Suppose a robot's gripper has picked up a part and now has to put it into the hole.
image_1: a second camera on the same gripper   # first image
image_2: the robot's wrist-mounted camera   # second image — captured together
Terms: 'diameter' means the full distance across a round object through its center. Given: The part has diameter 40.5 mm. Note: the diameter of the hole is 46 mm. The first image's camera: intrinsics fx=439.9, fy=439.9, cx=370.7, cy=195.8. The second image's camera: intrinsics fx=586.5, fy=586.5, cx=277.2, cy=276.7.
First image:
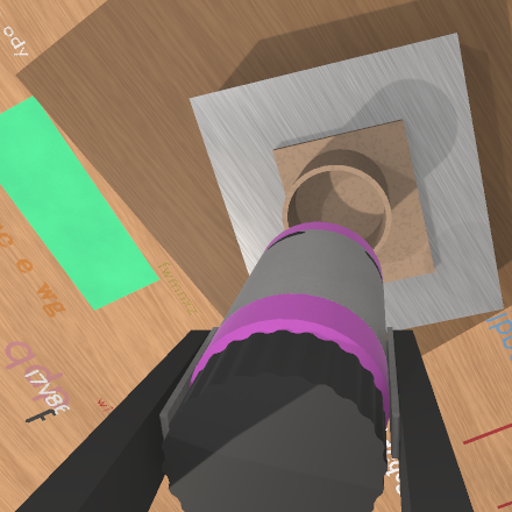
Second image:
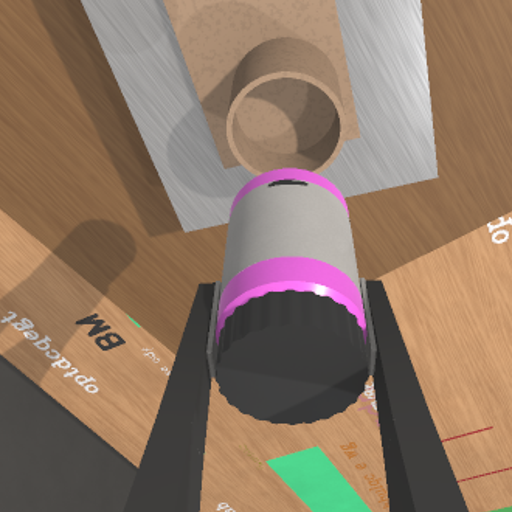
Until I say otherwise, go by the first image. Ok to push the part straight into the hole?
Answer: Yes. It's lined up and straight, so push it straight in.
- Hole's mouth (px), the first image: (336, 218)
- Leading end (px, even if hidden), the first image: (320, 278)
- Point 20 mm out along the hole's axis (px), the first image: (333, 233)
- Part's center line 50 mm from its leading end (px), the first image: (295, 383)
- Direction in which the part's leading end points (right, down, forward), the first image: [0.00, -0.28, 0.96]
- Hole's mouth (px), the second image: (286, 130)
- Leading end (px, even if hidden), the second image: (288, 217)
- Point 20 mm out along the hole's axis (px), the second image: (286, 153)
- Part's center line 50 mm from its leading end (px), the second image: (290, 319)
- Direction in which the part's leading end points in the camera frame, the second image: [0.00, -0.64, 0.76]
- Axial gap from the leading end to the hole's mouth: 63.2 mm
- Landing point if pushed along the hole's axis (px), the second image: (287, 133)
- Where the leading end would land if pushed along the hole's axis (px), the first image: (335, 216)
